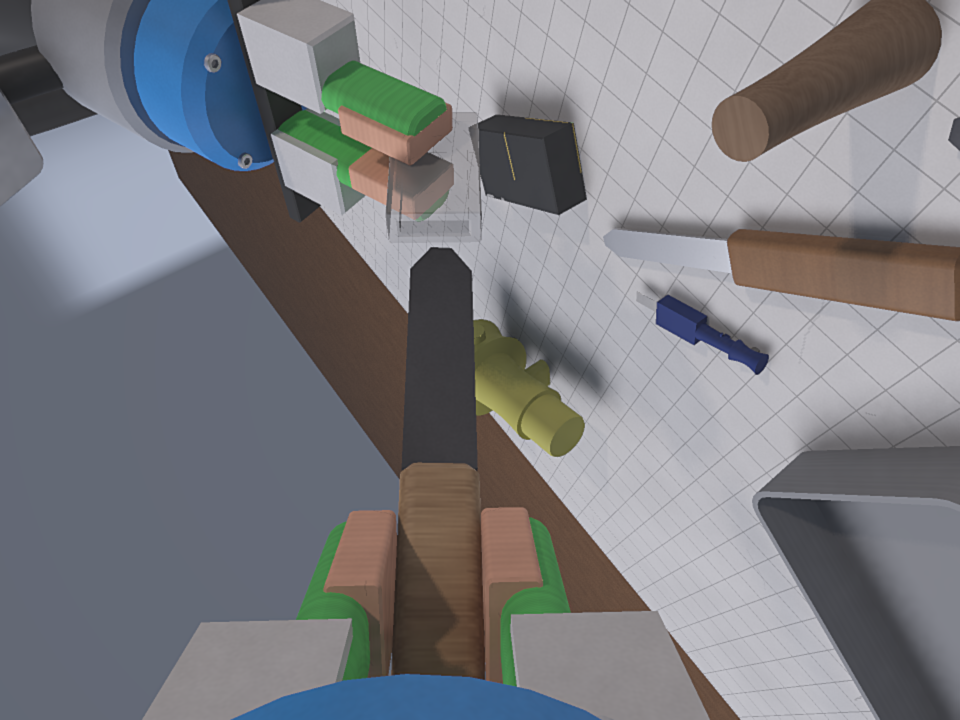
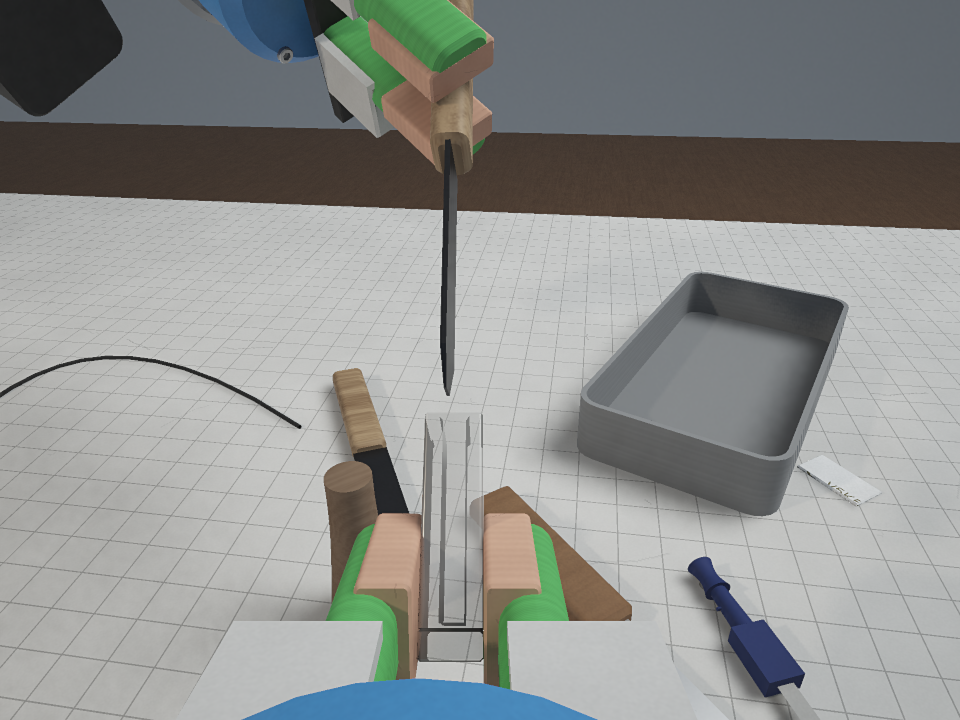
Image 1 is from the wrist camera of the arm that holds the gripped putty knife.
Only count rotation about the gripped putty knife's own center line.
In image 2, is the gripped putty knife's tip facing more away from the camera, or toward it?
toward

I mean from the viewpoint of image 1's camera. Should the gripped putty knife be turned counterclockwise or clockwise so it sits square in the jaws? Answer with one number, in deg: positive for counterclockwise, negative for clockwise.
4.5

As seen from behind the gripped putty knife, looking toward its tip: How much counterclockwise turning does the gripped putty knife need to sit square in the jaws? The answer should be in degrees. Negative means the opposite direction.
4.5
